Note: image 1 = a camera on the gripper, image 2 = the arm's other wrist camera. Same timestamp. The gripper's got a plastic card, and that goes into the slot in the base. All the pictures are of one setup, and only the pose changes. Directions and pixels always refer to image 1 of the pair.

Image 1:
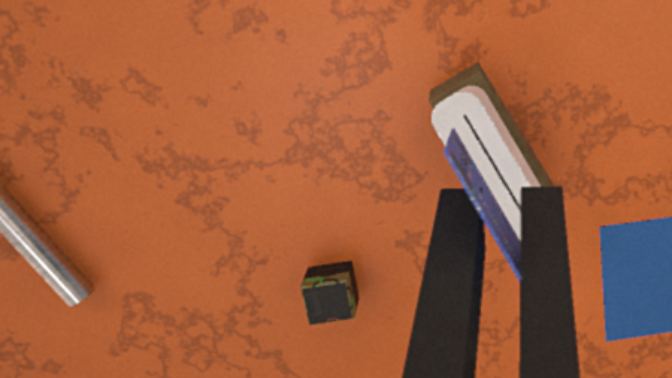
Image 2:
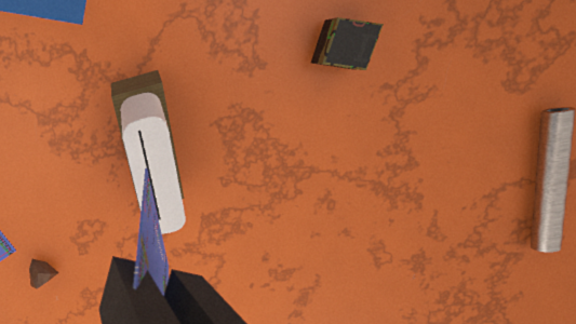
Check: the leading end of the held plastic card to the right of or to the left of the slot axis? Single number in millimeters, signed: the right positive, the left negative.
0
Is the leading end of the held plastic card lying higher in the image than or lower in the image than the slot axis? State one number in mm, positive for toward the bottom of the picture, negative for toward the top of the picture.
0
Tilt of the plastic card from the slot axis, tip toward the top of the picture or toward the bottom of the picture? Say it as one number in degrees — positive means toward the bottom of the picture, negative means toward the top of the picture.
4
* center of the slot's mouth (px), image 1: [497, 170]

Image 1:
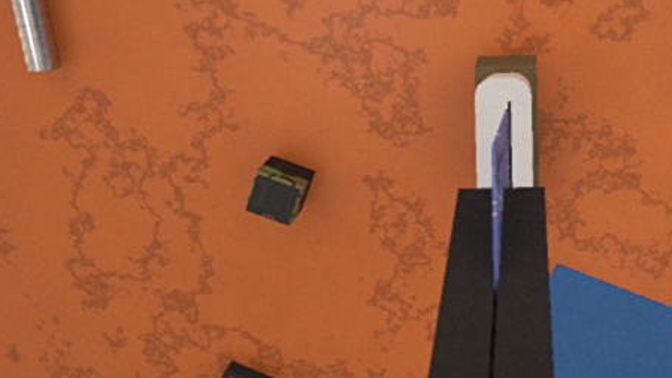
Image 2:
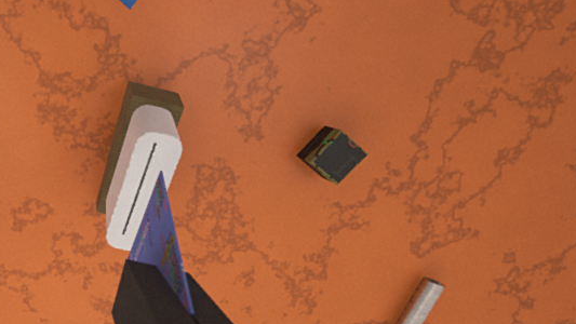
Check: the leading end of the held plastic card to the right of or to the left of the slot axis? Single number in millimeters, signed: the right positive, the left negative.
0
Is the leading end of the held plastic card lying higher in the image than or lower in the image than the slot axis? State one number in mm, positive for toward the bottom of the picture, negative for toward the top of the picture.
0
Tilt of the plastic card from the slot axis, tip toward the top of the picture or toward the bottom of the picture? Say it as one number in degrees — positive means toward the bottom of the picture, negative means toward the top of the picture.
0
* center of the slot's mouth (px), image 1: [510, 168]

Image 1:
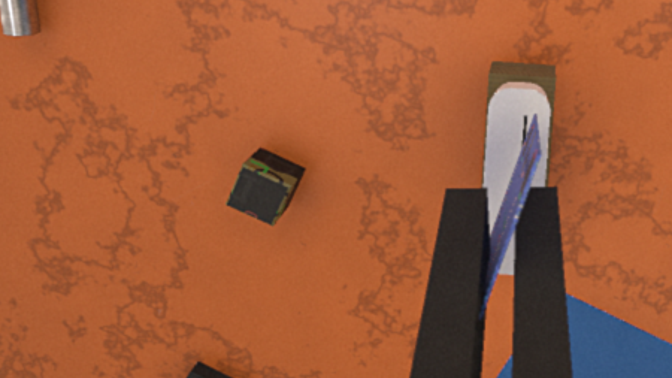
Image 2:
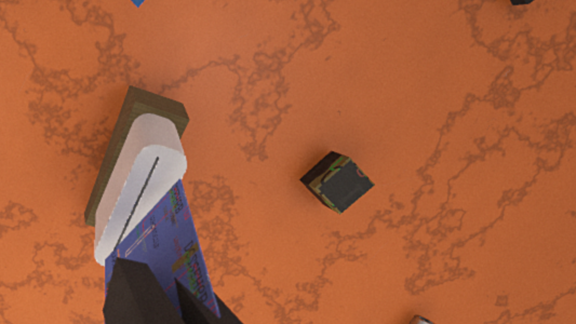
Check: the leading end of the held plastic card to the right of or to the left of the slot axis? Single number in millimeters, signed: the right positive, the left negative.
-4
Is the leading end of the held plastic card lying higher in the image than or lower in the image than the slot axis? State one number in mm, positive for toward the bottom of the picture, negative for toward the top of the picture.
-3
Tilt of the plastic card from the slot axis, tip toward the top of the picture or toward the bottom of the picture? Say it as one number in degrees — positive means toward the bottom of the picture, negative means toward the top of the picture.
0
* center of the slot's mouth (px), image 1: [520, 189]
